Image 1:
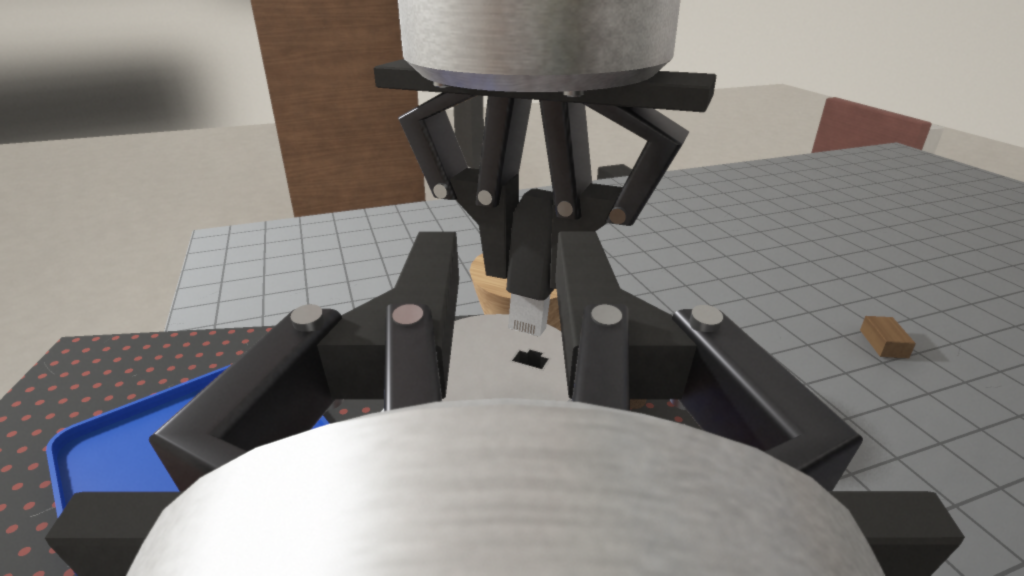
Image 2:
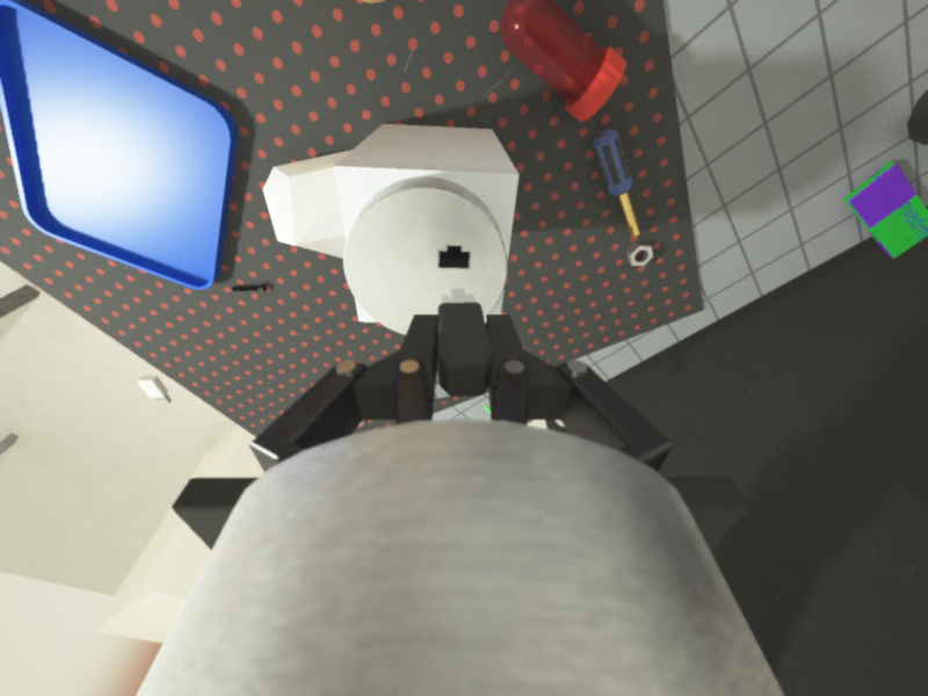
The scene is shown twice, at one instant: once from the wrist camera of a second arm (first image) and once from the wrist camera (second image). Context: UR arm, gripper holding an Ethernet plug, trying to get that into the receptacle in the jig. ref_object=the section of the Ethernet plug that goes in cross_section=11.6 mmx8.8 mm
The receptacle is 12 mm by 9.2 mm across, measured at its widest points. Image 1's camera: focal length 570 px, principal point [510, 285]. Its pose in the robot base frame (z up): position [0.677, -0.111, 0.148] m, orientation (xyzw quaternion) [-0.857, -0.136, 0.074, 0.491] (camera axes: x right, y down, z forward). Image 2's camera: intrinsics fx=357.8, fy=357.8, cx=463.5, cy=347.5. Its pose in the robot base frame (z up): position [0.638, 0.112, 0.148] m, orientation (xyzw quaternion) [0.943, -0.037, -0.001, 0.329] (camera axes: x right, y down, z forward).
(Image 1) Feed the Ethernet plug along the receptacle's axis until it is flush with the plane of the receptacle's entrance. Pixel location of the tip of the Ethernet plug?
[525, 372]

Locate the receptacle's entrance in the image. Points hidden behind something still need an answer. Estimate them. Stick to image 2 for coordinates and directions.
[454, 259]

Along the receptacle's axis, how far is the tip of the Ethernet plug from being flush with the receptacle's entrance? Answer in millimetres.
19 mm

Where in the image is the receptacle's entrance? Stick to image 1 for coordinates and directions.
[530, 359]

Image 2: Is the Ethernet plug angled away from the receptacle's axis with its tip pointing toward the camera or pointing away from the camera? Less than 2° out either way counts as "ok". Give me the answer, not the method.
away

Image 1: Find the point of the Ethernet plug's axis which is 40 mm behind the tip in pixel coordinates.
[539, 217]

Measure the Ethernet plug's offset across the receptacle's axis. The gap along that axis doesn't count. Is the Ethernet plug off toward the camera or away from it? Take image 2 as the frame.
away

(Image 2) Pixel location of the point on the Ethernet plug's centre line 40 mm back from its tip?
[464, 364]

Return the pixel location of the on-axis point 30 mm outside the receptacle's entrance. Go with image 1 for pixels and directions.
[532, 290]

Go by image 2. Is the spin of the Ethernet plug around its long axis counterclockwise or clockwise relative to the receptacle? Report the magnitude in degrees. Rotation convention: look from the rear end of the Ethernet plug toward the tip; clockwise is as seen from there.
counterclockwise, 2°

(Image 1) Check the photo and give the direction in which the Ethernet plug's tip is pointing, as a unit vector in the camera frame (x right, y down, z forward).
[-0.09, 0.90, 0.42]

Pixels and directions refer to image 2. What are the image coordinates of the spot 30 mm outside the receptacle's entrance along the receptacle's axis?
[454, 299]

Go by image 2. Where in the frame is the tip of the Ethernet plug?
[457, 302]

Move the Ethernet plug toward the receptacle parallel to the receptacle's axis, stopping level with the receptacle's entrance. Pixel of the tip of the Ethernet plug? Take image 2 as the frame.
[457, 277]

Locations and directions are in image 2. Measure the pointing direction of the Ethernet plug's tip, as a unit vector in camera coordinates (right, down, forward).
[-0.06, -0.52, 0.85]

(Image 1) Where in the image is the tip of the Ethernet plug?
[527, 328]

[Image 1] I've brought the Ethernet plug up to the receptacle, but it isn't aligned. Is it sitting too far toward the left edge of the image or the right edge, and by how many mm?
The left edge, 2 mm

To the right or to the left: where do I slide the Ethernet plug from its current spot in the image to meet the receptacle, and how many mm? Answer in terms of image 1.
To the right, 2 mm

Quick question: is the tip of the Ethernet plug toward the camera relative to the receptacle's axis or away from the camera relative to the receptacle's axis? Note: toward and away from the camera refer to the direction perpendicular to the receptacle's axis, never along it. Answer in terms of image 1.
toward

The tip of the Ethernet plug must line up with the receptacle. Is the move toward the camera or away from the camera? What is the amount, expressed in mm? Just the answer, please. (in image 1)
away, 8 mm
